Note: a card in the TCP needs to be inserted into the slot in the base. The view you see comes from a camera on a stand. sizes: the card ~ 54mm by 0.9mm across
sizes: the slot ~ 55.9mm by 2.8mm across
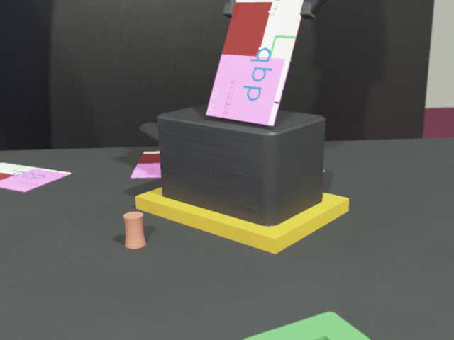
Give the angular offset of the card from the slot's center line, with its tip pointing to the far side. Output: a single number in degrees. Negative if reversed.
-19
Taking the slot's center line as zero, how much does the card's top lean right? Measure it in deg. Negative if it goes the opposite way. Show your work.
Tip at [238, 120]
50 mm back along its center line: [258, 43]
If it were straight, that would be at [237, 38]
The difference has a component of 21.5 px right
At about 1.62 px/mm, that's 21.5 / 1.62 = 13.3 mm
Its top leans asin(13.3 / 50) = 15° that way, so its tip points left
So: +15
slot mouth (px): [237, 124]
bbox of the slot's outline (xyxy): [203, 118, 275, 130]
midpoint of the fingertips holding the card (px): [265, 16]
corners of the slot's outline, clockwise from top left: [203, 119], [206, 118], [275, 129], [272, 130]
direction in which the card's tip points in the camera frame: [-0.25, 0.97, -0.02]
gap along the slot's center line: 2.8 mm
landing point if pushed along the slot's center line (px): [238, 124]
